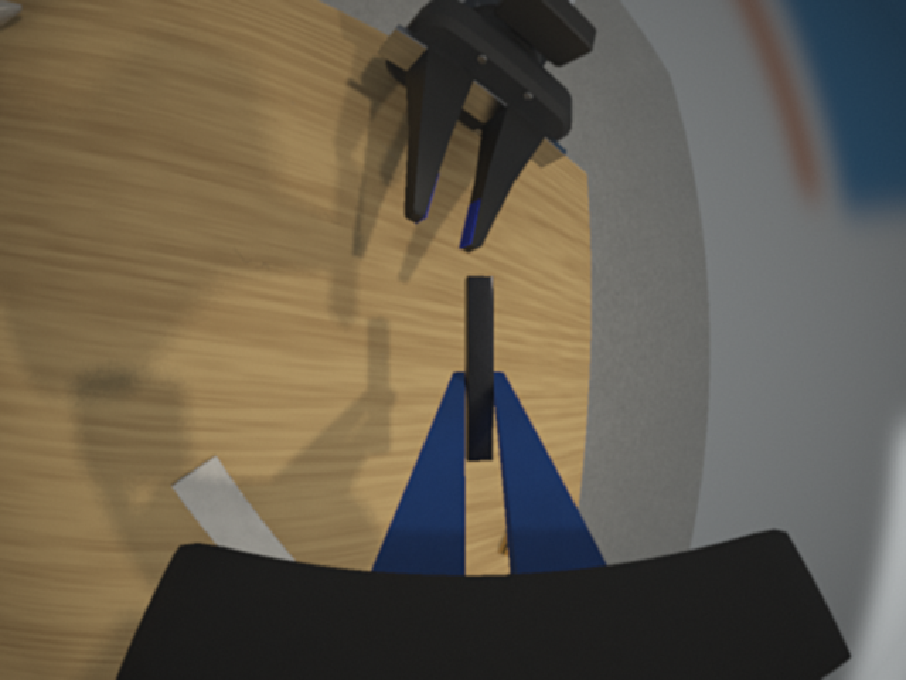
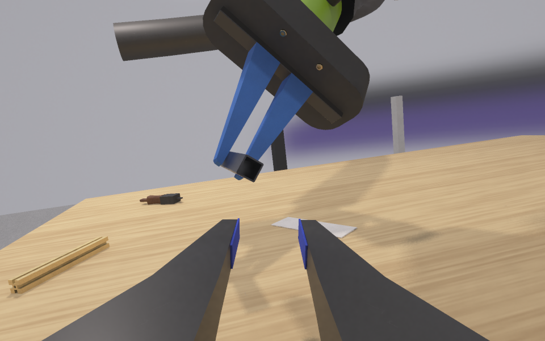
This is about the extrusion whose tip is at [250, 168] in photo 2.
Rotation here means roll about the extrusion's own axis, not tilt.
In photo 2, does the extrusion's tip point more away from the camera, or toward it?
Toward
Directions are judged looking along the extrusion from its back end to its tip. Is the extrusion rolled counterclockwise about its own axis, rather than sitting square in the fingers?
No
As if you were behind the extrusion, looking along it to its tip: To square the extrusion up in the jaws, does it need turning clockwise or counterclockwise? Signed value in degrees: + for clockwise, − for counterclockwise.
-7
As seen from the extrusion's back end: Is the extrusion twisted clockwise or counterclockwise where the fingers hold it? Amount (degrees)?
Clockwise, 7 degrees
